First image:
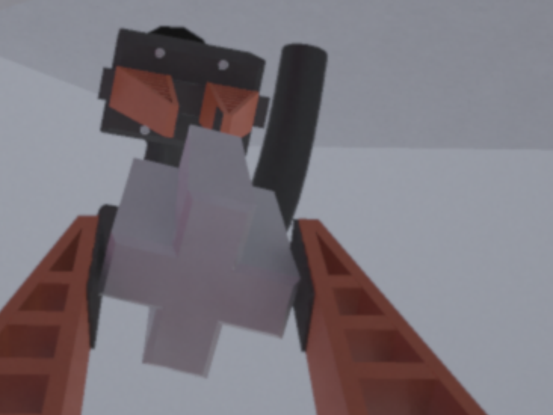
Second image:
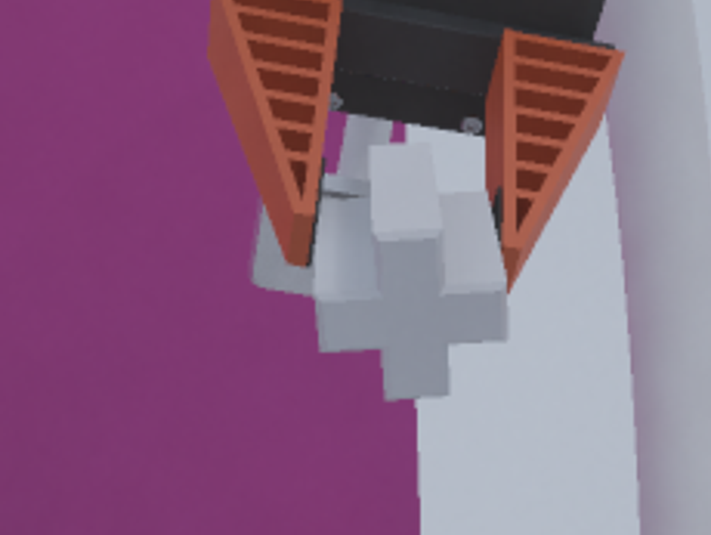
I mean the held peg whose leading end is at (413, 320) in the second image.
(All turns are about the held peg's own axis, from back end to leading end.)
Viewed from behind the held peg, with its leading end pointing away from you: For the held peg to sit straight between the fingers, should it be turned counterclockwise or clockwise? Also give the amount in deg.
13.0° counterclockwise

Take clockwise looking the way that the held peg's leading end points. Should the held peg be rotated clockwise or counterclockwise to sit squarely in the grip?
Counterclockwise
